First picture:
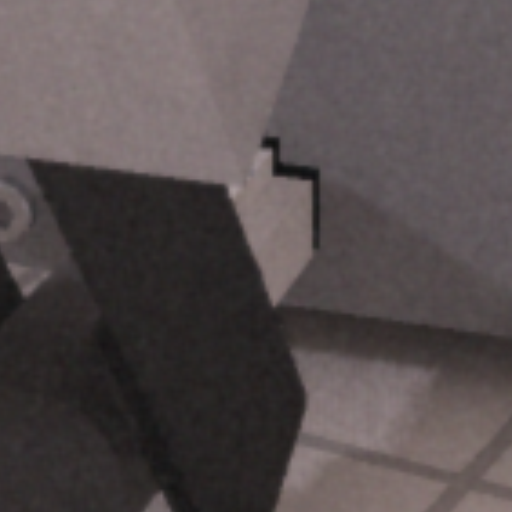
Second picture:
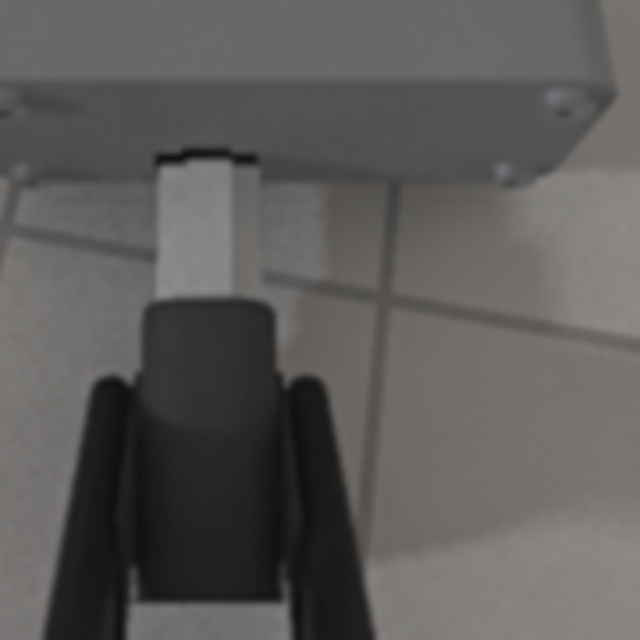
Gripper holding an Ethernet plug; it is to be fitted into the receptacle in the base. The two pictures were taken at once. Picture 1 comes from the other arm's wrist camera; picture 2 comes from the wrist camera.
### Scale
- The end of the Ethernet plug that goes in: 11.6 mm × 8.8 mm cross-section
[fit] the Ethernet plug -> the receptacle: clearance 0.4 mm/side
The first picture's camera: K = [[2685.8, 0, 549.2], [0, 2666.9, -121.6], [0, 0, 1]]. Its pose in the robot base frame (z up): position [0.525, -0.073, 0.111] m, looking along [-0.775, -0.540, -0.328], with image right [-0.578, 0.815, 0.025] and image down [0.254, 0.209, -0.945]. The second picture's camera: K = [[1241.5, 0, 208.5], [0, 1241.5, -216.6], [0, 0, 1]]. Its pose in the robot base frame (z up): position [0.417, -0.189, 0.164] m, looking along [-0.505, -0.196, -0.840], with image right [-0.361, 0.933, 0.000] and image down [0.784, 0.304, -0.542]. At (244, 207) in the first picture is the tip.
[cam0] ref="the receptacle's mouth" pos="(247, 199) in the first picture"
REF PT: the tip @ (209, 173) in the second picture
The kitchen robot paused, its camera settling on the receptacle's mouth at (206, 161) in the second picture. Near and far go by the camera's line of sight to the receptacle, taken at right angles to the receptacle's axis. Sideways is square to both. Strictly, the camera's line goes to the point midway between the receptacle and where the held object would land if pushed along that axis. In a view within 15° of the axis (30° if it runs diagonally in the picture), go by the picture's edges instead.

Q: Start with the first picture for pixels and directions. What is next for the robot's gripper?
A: It's lined up and straight, so guide it straight in.
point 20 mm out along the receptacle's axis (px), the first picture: (152, 312)
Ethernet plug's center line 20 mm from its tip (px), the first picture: (149, 322)
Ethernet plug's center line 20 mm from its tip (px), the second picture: (209, 356)
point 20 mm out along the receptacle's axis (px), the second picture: (206, 342)
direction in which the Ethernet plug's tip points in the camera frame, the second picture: [0.00, -0.84, 0.54]
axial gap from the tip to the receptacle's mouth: 1 mm
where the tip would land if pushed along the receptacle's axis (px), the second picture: (209, 161)
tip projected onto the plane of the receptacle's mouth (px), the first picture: (250, 200)
